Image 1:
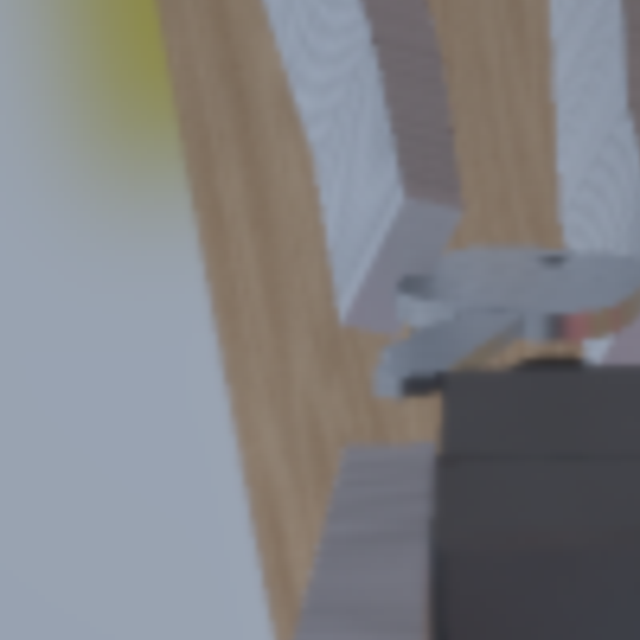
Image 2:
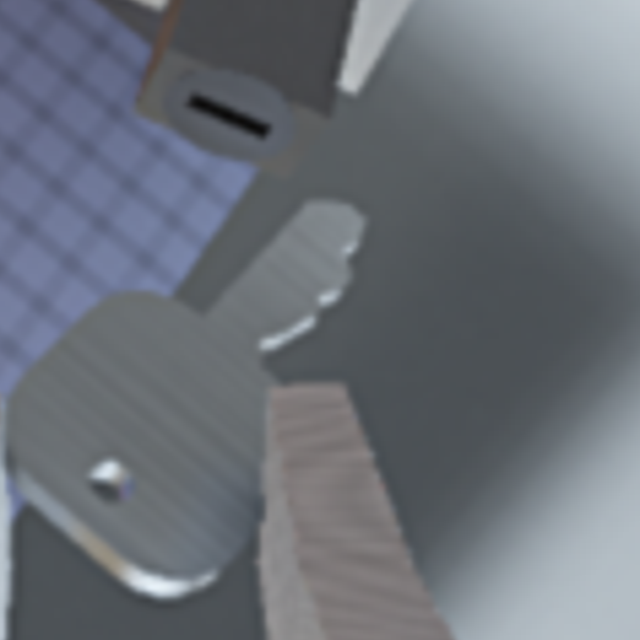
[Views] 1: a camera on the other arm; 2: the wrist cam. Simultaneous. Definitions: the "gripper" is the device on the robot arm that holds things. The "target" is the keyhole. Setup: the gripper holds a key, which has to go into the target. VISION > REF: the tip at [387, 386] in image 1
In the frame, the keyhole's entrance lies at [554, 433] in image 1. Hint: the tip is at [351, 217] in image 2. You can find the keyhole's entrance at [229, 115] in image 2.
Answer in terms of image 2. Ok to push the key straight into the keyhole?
No. Swing the key's back end 21.0 deg right and 6.2 deg away from the camera, pivoting on its tip. Shift the key 16 mm left and 1 mm towards the camera. Then guide it straight in.

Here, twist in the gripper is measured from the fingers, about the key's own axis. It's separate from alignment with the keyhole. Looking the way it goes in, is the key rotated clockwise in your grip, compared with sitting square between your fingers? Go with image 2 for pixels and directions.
Yes

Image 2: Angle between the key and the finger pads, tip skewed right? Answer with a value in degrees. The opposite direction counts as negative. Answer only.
36.8

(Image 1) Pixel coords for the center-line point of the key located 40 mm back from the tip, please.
[539, 283]

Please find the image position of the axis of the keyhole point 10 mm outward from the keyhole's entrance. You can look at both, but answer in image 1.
[551, 401]

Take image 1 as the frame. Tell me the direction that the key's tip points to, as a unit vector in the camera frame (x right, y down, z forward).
[-0.45, 0.20, -0.87]

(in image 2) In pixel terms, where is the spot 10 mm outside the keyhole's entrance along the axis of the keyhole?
[208, 185]

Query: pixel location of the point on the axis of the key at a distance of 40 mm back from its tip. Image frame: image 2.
[133, 460]

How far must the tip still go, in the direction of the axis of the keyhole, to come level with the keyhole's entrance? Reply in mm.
8 mm

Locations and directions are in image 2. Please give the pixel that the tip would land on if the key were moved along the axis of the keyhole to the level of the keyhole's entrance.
[364, 159]

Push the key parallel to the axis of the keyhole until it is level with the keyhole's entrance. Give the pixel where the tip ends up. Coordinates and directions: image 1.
[382, 412]
